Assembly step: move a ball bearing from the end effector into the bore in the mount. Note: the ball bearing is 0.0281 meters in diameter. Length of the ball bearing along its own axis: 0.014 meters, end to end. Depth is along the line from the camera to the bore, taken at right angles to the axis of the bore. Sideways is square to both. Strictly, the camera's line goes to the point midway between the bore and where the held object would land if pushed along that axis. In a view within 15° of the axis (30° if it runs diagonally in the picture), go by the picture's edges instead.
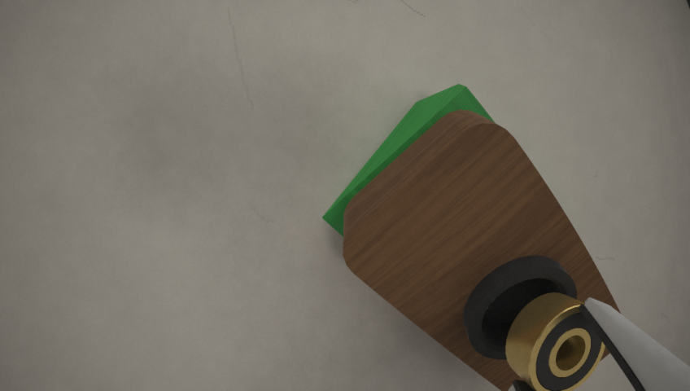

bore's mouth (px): (525, 317)
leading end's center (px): (544, 336)
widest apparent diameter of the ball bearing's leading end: 92 px
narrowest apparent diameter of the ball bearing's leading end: 64 px
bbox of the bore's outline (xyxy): [483, 280, 564, 349]
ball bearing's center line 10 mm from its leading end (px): (563, 348)
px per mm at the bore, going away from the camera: 2.0
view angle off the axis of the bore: 49°
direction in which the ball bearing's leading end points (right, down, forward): [-0.07, -0.01, 1.00]
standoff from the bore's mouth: 7.3 mm
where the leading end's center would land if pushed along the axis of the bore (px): (536, 321)
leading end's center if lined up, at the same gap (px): (533, 333)
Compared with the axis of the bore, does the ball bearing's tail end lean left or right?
right
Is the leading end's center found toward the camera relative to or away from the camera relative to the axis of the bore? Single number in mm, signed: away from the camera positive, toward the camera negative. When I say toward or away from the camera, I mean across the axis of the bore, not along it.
4.6
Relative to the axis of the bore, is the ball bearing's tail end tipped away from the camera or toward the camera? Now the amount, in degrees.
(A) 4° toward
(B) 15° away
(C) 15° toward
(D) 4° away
C
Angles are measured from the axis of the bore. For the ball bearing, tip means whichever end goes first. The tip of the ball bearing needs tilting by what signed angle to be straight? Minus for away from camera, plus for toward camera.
+15°
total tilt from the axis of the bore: 22°
